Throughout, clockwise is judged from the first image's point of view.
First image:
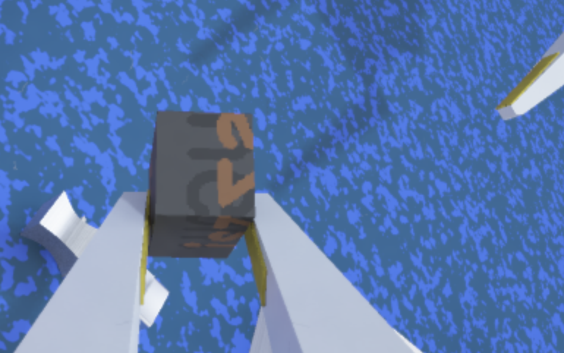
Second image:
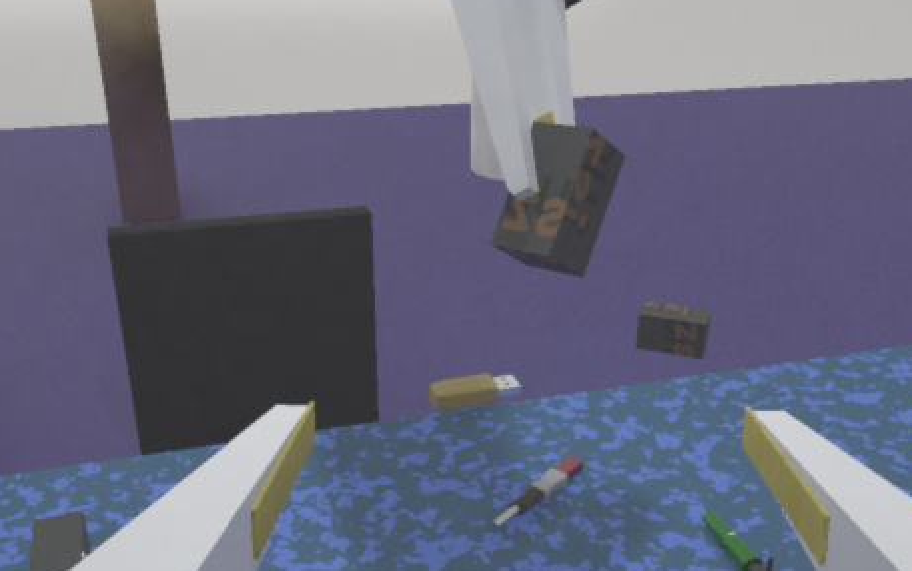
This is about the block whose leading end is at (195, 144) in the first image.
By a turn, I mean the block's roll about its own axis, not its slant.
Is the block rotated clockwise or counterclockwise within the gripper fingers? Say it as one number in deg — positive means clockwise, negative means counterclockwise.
4
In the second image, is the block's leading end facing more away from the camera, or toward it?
toward
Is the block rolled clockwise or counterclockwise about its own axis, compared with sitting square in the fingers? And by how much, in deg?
clockwise, 4 degrees
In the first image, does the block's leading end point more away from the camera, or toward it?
away
